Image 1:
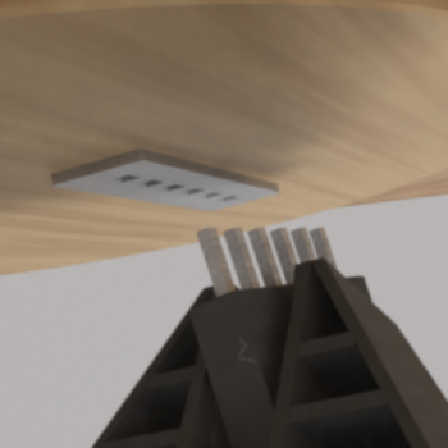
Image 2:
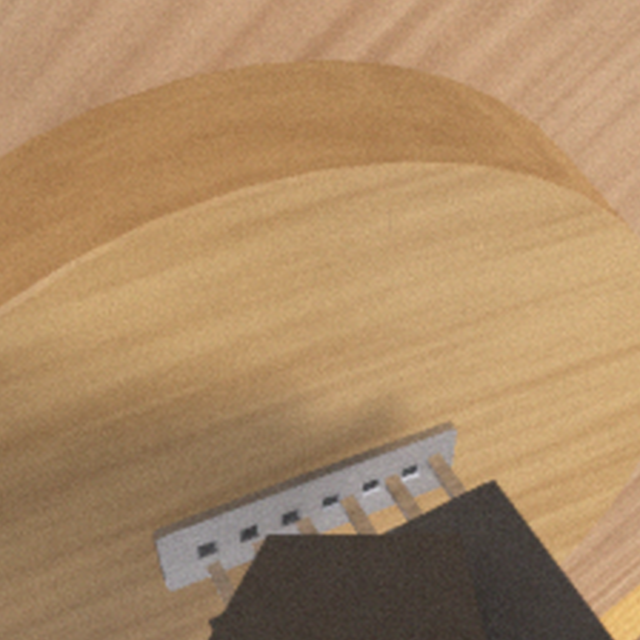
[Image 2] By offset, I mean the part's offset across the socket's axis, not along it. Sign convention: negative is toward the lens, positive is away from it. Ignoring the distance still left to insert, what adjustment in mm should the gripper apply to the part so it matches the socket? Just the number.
11

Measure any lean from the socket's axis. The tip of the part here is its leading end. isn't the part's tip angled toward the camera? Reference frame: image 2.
no

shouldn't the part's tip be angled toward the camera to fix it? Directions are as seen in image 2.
yes

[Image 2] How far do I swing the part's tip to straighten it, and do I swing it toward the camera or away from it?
6°, toward the camera

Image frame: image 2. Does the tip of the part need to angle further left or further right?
Further right

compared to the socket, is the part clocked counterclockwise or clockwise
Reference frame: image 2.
counterclockwise

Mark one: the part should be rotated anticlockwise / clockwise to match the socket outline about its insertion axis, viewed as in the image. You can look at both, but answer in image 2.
clockwise
